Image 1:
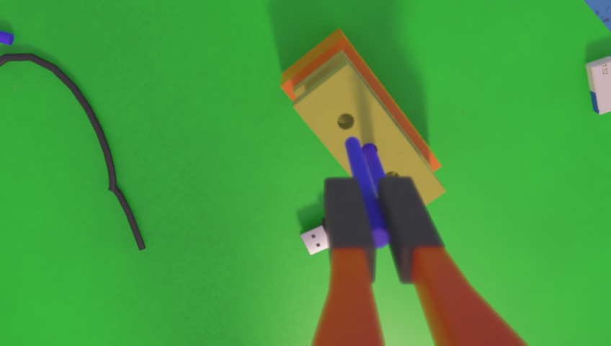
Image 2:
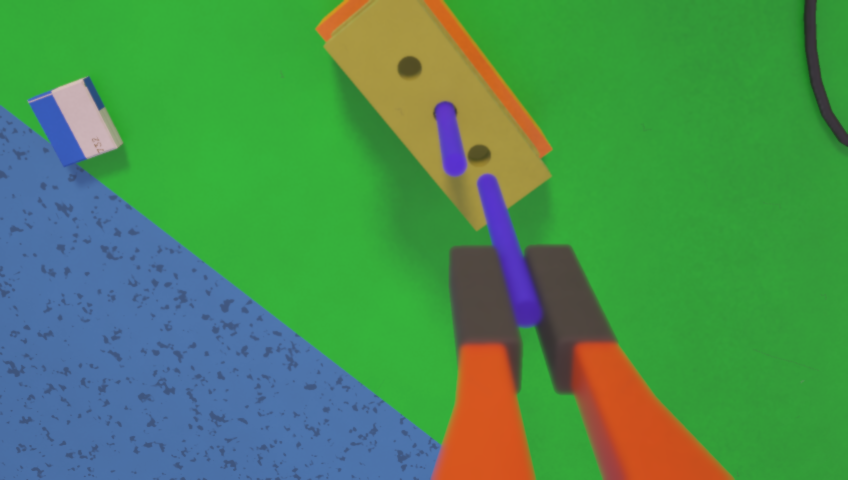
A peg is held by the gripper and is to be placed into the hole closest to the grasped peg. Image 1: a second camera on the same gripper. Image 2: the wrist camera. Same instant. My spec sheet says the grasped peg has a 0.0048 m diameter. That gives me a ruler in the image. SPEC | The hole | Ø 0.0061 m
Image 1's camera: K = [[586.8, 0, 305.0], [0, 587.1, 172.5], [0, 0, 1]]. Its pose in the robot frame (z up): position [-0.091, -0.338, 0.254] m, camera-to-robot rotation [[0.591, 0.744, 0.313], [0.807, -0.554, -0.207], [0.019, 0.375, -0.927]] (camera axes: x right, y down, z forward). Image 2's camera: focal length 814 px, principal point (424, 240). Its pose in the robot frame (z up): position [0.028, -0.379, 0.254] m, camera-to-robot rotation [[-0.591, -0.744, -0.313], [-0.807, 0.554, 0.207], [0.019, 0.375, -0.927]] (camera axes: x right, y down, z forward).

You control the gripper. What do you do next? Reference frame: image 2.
It's lined up and straight, so push it straight in.
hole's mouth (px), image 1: (345, 121)
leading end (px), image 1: (352, 143)
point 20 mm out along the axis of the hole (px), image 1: (350, 139)
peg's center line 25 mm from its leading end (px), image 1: (360, 172)
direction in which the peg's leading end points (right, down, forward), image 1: [-0.01, -0.37, 0.93]
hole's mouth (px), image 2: (479, 155)
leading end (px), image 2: (487, 183)
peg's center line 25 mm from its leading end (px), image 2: (499, 222)
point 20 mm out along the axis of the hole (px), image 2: (486, 179)
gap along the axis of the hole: 2.36 cm
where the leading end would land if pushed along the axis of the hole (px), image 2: (478, 155)
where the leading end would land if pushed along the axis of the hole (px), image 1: (346, 122)
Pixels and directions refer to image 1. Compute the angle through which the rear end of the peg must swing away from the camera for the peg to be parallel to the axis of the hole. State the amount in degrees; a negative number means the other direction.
0
